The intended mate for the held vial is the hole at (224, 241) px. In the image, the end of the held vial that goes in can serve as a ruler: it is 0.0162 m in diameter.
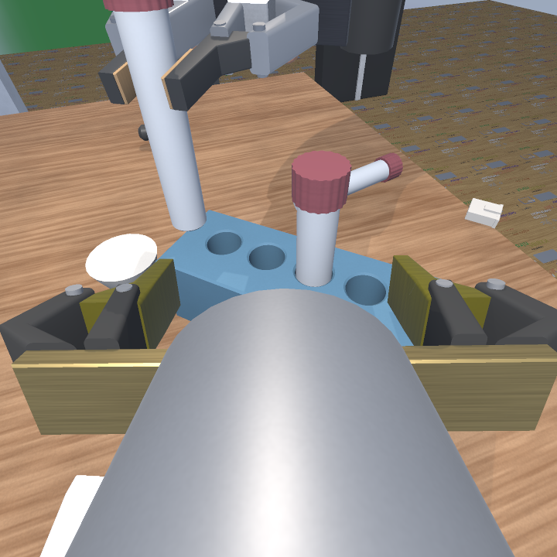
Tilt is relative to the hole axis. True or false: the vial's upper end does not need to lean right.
true
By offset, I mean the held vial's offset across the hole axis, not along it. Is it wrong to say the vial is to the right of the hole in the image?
Yes
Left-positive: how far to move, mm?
-13.8 mm
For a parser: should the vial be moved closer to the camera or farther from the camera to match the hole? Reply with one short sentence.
It should be moved closer to the camera.
